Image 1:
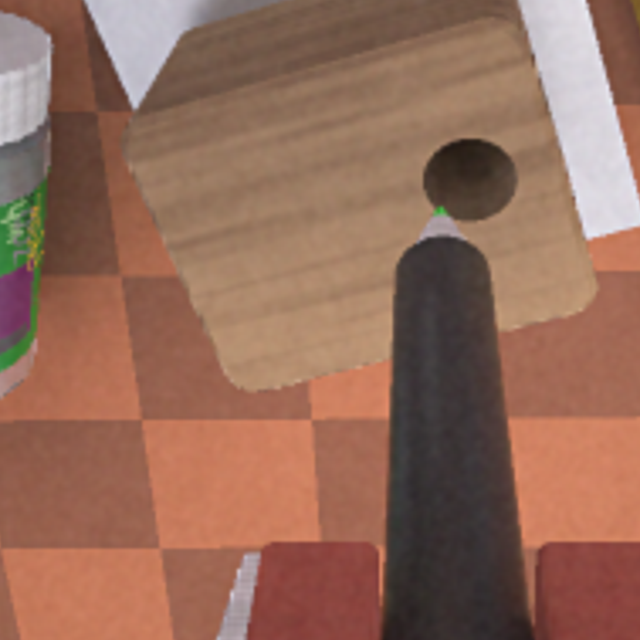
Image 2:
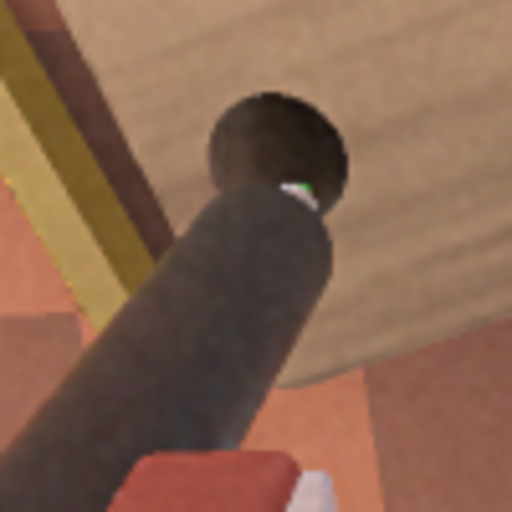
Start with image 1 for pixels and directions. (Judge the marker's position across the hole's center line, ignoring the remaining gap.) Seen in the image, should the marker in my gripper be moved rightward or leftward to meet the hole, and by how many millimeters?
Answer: Rightward, 4 mm
